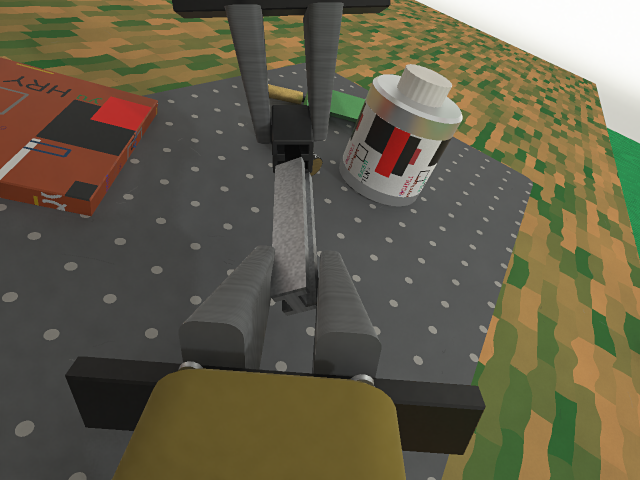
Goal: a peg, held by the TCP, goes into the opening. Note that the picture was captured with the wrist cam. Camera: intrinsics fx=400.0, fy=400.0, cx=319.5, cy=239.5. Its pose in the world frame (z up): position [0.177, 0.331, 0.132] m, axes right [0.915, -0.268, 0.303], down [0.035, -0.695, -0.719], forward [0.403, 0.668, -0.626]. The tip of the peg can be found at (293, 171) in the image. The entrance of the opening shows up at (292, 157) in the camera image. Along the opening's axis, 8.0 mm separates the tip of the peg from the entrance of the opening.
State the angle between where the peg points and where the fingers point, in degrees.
16°
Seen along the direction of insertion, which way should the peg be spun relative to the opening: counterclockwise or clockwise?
It should be spun clockwise.
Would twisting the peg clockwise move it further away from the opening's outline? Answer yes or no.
No
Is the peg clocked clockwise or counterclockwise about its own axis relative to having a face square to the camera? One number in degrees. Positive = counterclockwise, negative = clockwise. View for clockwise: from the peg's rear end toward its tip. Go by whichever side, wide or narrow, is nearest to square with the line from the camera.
23
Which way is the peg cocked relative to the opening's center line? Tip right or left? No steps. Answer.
right
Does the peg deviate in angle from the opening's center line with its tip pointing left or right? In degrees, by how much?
right, 2°
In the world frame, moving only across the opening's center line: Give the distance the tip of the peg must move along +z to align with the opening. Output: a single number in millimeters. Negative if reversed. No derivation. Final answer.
0.7
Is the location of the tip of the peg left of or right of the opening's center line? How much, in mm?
right, 0.1 mm
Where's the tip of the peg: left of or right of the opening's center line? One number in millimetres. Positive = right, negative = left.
0.1
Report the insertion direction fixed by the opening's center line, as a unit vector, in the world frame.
[0.16, 0.98, 0.10]
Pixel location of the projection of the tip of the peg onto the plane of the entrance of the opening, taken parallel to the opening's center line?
(293, 159)
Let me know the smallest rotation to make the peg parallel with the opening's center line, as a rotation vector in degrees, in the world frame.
[1, 0, 2]
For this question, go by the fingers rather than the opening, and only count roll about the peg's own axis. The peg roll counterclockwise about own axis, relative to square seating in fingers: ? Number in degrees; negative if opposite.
24
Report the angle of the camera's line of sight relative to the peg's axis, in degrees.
37°
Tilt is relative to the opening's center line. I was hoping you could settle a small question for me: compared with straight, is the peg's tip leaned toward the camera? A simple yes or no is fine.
No
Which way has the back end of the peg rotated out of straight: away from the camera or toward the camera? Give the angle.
Toward the camera, 2°
